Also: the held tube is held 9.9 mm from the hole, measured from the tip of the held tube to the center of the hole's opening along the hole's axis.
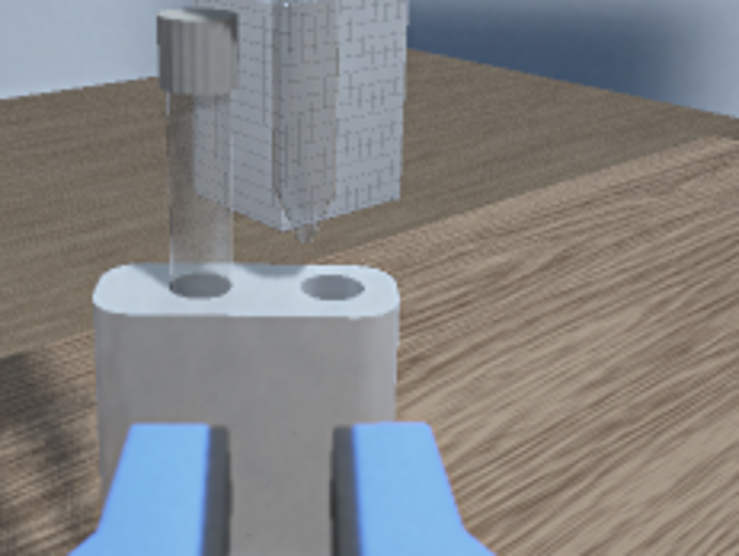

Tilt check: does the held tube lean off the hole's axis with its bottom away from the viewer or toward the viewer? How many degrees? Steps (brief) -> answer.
If it were straight, the held tube would be seen about 69° from end-on
It's seen about 66° from end-on
Its top leans 69 - 66 = 3° toward the viewer, so its bottom points away from the viewer
Answer: Away, 3 degrees
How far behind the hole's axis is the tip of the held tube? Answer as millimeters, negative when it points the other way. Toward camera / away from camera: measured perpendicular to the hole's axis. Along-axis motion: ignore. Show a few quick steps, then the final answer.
Bottom at (305, 239), hole at (332, 287)
Gap along the axis ≈ 9.9 mm
Pushed straight in, it lands at (304, 281)
Its miss has a component of 5.3 px away from the viewer
Scale that way ≈ 1.85 px/mm
Offset = 5.3 / 1.85 = 2.9 mm
Answer: +2.9
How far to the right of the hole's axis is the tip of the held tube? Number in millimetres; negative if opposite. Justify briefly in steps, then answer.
Bottom at (305, 239), hole at (332, 287)
Gap along the axis ≈ 9.9 mm
Pushed straight in, it lands at (304, 281)
Its miss has a component of 27.8 px to the left
Scale that way ≈ 4.55 px/mm
Offset = 27.8 / 4.55 = 6.1 mm
Answer: -6.1
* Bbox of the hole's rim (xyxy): [300, 274, 363, 300]
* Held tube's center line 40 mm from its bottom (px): (305, 62)
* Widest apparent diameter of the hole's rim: 64 px
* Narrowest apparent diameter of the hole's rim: 26 px
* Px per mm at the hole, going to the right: 4.6
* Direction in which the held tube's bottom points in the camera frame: [0.00, 0.95, 0.31]
